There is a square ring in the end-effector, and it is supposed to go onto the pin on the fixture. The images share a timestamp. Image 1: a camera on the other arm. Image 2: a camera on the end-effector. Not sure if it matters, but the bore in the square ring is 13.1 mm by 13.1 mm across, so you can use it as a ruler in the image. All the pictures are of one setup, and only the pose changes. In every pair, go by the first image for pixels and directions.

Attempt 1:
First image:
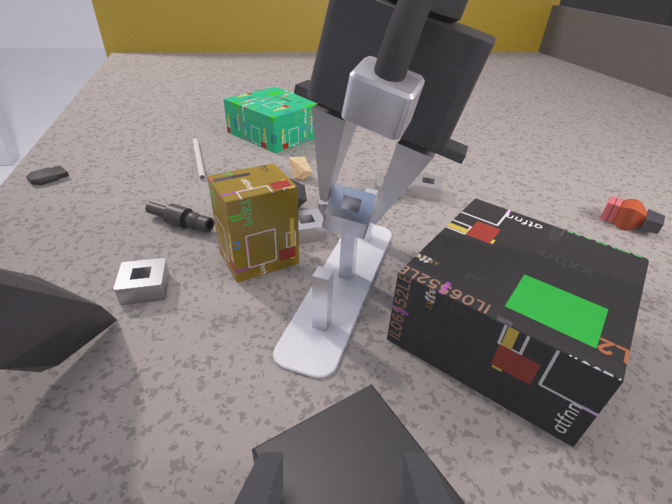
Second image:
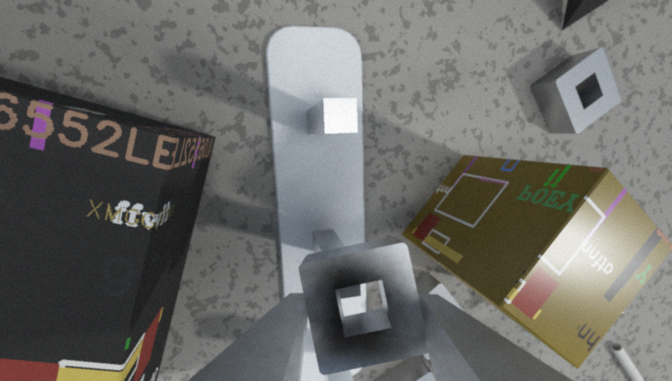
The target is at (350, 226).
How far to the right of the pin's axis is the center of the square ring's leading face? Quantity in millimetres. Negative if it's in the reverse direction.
-2.9
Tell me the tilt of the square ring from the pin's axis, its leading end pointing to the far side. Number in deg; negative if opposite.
15
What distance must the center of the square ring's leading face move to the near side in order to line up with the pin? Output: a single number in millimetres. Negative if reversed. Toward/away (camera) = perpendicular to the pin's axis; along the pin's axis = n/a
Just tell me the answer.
0.7
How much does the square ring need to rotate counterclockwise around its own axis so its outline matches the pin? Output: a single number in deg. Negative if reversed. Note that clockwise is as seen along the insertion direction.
-9
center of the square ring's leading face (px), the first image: (346, 218)
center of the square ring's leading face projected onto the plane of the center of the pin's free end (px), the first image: (346, 225)
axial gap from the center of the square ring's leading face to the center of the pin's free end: 6.3 mm

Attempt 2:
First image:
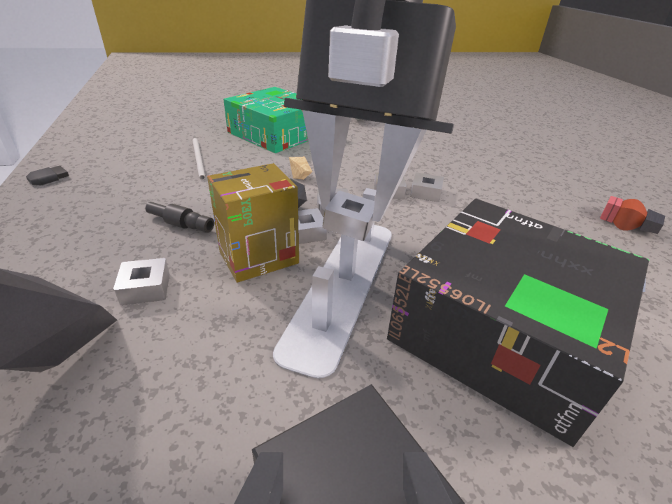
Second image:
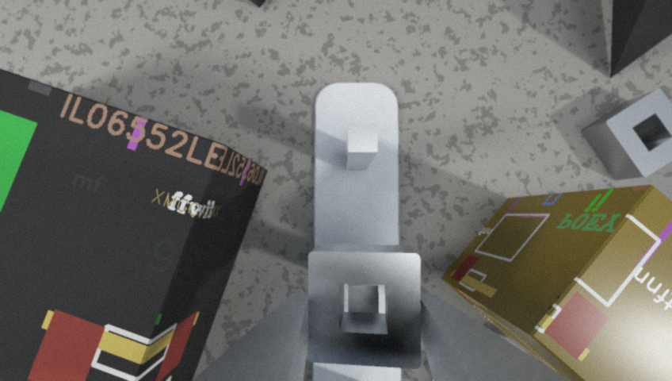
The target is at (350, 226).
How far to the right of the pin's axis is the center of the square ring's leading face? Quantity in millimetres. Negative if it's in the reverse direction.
-1.1
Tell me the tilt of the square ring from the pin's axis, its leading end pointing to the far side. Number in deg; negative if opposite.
-1
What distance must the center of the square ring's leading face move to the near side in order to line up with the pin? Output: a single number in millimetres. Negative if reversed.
-4.1
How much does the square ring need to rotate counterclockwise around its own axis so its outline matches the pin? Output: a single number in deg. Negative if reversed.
0
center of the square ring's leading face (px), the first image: (349, 224)
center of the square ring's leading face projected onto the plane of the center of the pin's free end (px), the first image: (348, 229)
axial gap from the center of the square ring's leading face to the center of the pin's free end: 4.5 mm

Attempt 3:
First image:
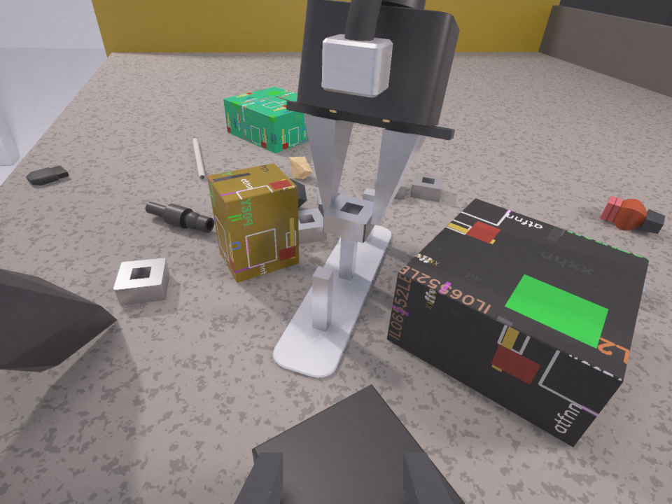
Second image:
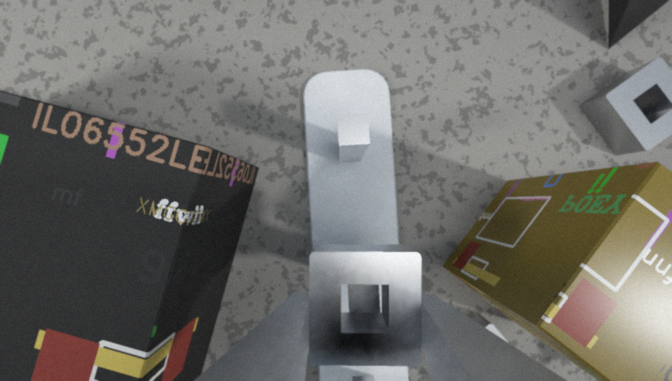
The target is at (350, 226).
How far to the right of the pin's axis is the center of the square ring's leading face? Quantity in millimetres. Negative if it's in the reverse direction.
0.2
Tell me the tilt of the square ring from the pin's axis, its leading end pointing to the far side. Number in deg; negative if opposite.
0
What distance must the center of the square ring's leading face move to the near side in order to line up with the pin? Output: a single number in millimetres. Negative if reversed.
-2.8
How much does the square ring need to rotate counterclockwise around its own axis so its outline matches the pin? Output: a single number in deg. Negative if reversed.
4
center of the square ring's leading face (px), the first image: (350, 226)
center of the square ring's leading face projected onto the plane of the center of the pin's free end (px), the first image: (350, 228)
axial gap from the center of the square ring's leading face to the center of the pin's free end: 1.5 mm

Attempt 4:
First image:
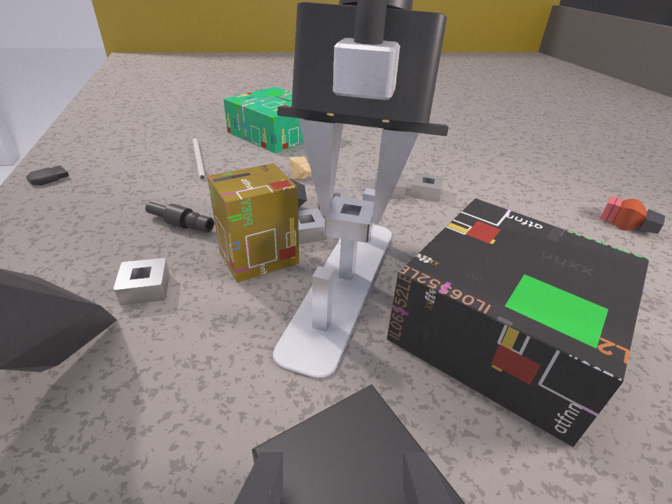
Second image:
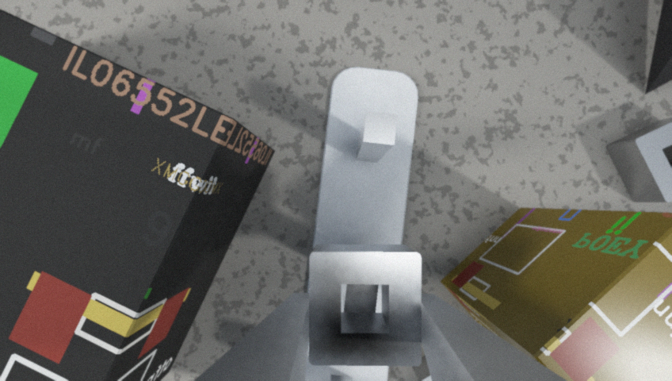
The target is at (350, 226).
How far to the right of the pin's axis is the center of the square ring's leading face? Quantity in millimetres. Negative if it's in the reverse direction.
-0.3
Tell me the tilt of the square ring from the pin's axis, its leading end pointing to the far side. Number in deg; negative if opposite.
0
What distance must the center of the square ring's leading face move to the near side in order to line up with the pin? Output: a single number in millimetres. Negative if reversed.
-2.1
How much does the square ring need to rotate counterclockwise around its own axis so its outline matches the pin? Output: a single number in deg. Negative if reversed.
-6
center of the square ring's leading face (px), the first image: (349, 227)
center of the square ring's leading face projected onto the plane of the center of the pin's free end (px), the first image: (349, 228)
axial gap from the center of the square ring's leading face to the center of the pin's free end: 0.2 mm

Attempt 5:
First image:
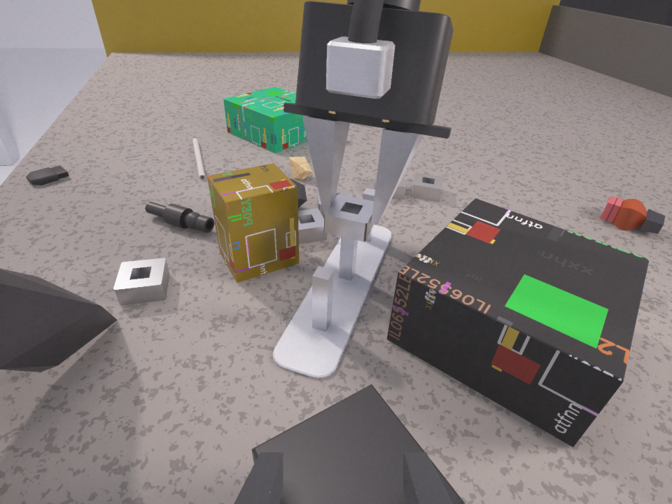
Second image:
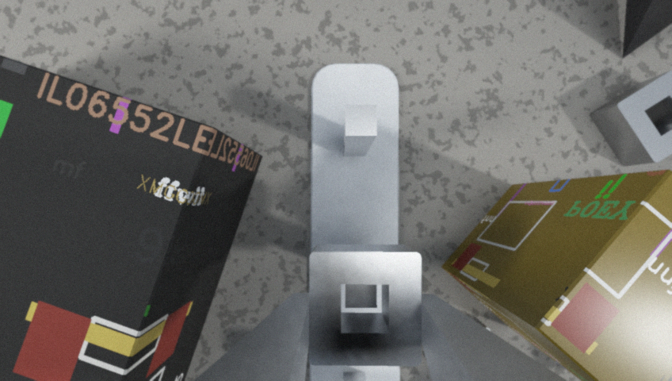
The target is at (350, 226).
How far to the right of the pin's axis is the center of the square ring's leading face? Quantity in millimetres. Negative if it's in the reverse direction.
0.0
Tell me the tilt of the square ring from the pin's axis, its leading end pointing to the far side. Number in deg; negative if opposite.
0
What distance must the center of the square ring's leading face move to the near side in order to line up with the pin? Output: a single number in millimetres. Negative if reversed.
0.0
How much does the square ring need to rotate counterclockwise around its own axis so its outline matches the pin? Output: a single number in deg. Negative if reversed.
0
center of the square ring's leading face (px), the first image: (350, 226)
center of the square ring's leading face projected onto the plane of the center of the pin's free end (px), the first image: (350, 226)
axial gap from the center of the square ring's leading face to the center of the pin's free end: 0.1 mm

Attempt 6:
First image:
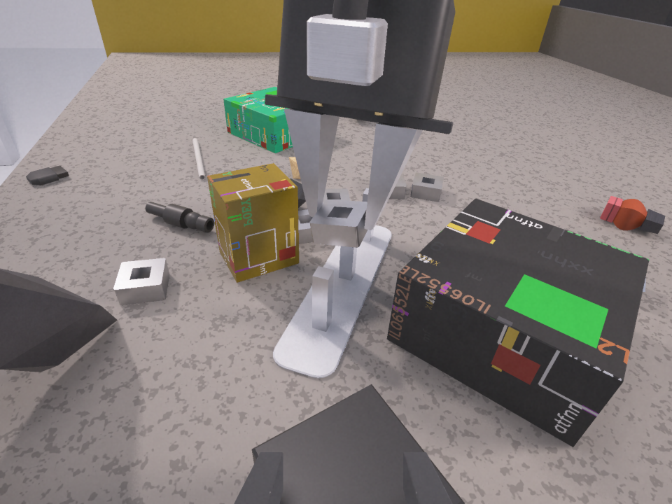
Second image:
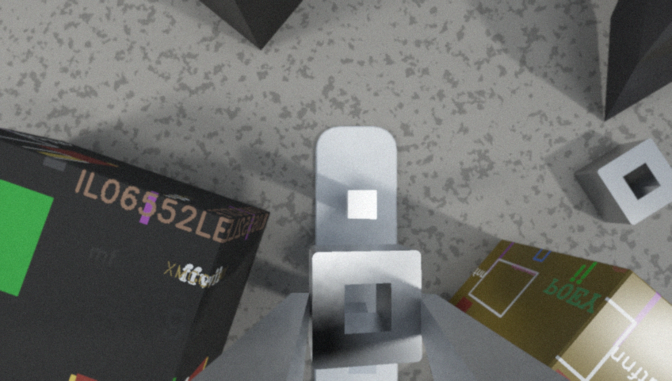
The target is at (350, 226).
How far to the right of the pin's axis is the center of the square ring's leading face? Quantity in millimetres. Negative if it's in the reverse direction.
-4.8
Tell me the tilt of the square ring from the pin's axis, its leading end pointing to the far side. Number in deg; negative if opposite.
-2
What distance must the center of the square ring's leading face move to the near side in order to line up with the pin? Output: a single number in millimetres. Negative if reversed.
-27.5
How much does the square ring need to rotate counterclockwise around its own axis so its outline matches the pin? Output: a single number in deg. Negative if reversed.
0
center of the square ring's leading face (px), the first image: (343, 232)
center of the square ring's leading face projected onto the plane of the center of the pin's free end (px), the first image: (342, 248)
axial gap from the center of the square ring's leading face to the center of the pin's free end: 12.9 mm
